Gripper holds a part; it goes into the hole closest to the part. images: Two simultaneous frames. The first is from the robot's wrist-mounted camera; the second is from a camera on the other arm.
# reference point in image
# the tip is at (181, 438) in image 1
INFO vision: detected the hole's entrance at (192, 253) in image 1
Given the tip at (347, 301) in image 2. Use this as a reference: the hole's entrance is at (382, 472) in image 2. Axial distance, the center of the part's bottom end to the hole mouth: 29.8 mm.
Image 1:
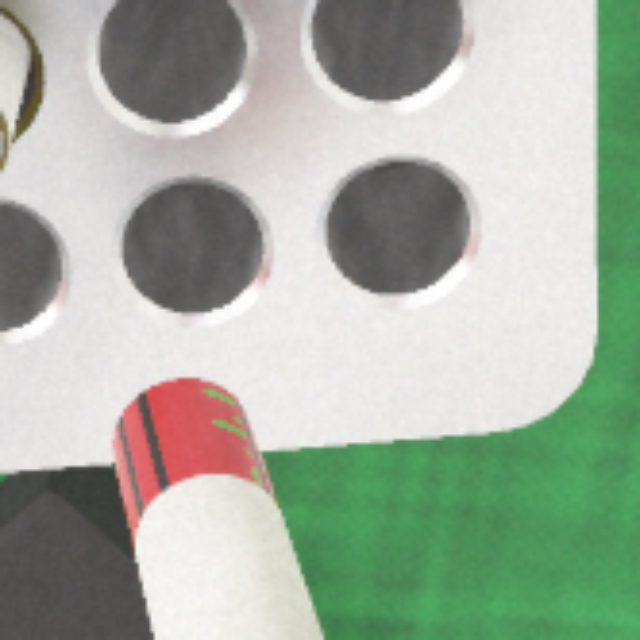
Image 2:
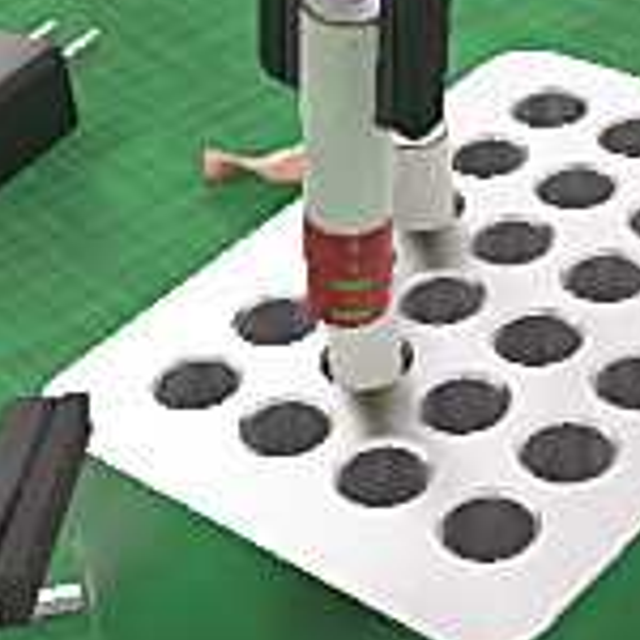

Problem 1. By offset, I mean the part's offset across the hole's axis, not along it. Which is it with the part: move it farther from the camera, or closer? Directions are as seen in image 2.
Move it farther from the camera, 1.1 mm.
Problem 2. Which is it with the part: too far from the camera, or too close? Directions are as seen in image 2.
Too close to the camera, 1.1 mm.
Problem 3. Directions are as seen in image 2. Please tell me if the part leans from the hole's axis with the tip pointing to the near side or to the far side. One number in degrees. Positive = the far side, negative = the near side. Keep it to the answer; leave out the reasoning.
7
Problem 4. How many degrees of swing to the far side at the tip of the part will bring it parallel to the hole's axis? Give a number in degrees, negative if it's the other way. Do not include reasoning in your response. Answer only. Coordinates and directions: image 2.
-7
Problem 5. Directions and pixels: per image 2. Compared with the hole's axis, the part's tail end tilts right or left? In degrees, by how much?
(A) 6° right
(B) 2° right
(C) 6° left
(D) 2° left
A
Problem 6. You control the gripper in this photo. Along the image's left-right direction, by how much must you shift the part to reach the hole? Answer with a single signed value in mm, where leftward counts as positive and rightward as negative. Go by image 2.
-1.7 mm
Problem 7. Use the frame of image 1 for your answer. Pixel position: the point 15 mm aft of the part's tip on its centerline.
(209, 538)
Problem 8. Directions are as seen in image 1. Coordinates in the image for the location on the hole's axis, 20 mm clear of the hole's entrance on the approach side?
(187, 356)
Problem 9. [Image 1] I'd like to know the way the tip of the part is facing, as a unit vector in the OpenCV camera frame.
[-0.07, -0.53, 0.84]
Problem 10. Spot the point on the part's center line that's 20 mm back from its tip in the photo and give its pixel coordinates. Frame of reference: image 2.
(348, 174)
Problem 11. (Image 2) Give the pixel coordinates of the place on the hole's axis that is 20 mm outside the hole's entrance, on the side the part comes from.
(368, 355)
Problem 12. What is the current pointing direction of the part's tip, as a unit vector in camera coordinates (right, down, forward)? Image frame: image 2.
[0.03, 0.71, 0.70]
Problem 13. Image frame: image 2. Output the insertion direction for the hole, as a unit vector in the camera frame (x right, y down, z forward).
[0.13, 0.78, 0.62]
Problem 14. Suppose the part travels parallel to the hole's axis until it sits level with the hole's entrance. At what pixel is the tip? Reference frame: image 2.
(370, 479)
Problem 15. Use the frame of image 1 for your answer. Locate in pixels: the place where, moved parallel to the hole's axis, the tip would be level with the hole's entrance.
(189, 275)
